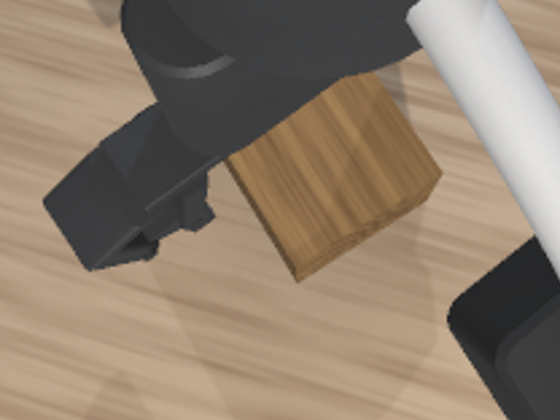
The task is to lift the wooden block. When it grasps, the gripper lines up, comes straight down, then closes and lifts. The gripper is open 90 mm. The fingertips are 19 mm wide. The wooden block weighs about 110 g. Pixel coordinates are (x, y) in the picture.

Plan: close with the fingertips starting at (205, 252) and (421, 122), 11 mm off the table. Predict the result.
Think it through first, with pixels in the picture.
Way in: clear.
The fingers overlap it by 36 mm from their tips.
Width at the pads: 55 mm
Once gripped, the pads press on it head-on.
Weight: about 110 g
Center of mass: (309, 143), 11 mm horizontally from the middle of where it's gripped
The pads can hold that.
Answer: It's held firmly, and lifts cleanly.
